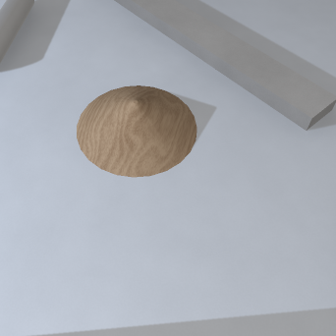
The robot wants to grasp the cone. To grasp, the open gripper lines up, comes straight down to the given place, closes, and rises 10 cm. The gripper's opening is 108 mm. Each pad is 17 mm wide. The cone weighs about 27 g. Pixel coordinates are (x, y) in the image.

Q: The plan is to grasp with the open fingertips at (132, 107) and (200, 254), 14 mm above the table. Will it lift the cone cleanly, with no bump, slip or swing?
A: No
